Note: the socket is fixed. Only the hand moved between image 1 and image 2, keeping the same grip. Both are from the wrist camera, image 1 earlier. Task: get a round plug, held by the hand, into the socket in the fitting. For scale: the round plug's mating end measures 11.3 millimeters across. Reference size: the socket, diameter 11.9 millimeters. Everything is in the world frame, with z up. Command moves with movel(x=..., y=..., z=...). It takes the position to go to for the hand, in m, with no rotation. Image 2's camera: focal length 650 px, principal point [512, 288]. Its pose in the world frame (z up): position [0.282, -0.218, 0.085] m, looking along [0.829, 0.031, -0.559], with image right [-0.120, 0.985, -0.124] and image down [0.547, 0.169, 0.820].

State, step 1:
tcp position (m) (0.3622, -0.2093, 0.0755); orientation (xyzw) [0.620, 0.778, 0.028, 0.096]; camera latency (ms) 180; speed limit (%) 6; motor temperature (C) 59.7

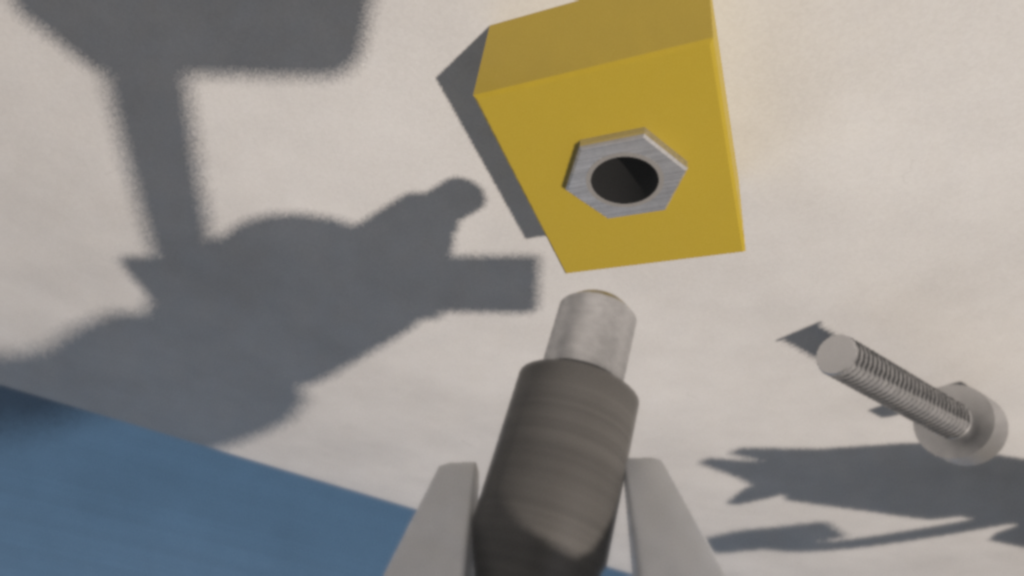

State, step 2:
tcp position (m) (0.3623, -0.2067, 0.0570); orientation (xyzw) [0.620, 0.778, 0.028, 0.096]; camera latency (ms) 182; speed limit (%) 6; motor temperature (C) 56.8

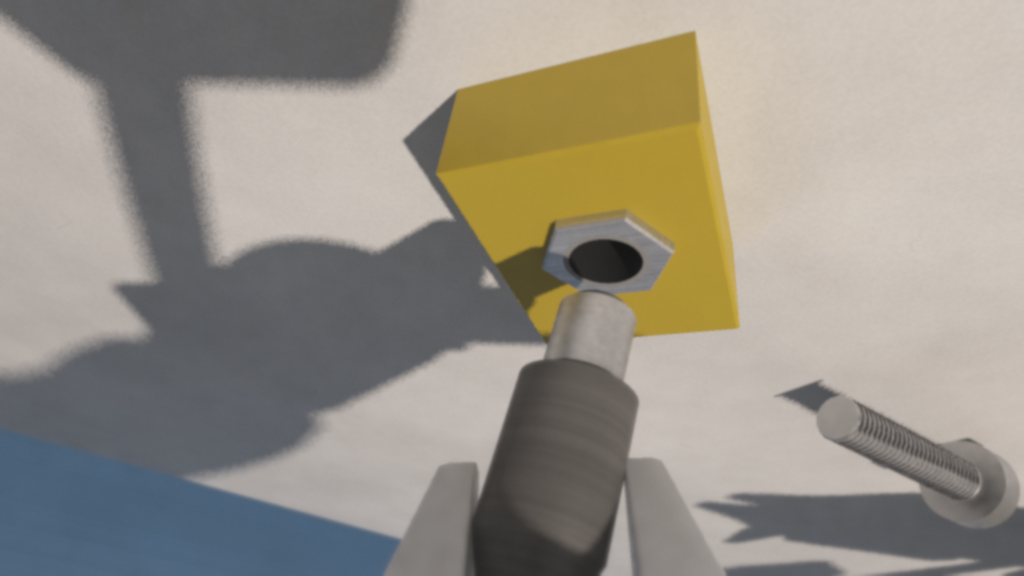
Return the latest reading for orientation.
[0.620, 0.778, 0.028, 0.096]
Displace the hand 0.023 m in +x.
movel(x=0.3853, y=-0.2067, z=0.0570)
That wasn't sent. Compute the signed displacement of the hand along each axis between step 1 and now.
(0.0001, 0.0026, -0.0185)
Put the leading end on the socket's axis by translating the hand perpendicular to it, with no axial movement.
movel(x=0.3663, y=-0.2054, z=0.0570)
